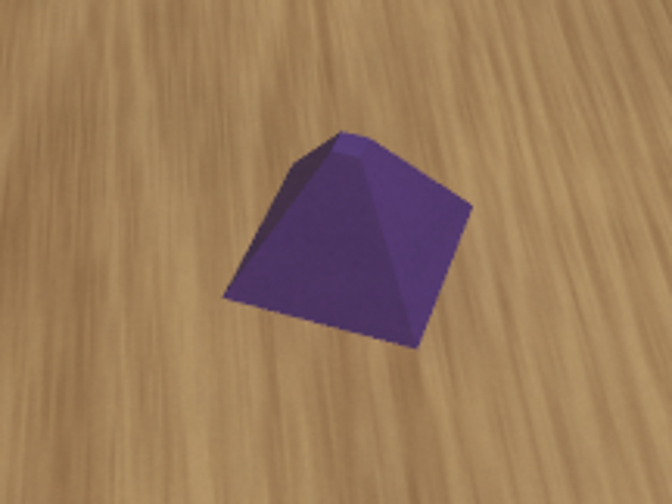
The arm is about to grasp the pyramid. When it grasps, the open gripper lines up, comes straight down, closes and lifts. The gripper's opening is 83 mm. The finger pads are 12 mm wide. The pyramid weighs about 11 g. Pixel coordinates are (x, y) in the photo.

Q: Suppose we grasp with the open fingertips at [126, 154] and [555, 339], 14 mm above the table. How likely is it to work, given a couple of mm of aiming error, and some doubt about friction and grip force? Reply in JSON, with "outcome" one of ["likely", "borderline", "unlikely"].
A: {"outcome": "borderline"}
